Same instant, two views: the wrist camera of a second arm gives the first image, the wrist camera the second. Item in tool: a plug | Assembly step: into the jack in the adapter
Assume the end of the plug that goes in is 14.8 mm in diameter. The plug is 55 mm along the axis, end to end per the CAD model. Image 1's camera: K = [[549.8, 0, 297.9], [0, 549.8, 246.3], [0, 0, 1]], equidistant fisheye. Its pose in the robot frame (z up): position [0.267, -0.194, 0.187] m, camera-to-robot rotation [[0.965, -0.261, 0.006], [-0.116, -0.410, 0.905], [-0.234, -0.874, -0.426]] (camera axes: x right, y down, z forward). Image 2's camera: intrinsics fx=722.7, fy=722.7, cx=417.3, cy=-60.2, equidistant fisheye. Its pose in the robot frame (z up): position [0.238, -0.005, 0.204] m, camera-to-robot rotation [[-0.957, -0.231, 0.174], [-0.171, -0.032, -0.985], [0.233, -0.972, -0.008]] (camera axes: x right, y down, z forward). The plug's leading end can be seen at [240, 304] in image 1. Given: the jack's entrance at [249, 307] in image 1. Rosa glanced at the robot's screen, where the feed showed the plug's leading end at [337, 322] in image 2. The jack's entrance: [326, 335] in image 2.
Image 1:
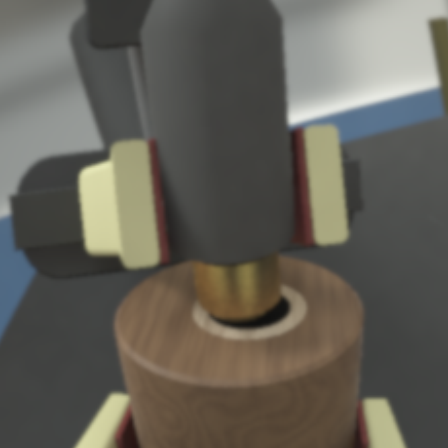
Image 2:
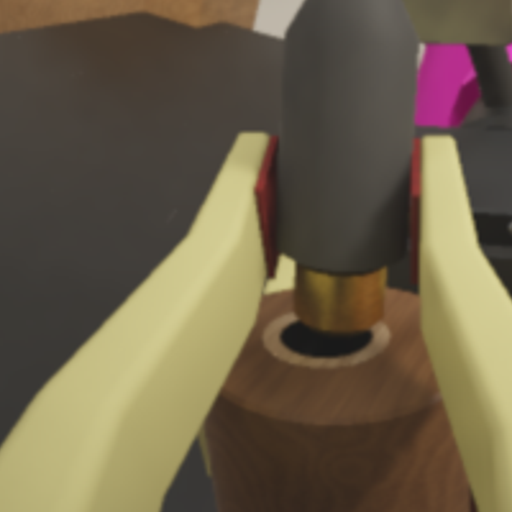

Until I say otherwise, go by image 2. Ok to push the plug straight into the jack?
No. Swing the plug's back end 3.8° left, pivoting on its tip. Shift the plug 2 mm left and 1 mm closer to the camera. Then push it straight in.

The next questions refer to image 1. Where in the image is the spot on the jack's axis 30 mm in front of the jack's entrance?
[242, 145]

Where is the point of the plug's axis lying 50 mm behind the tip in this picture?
[210, 10]

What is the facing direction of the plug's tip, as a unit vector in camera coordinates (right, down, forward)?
[0.05, 0.89, 0.45]

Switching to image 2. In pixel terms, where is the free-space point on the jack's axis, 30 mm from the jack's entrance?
[320, 165]

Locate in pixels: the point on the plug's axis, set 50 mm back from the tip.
[352, 24]

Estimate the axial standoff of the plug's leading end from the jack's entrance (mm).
2 mm

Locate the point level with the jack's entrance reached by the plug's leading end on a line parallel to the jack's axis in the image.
[338, 331]

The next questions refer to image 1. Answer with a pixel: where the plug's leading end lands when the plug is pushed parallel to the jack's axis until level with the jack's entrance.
[241, 313]
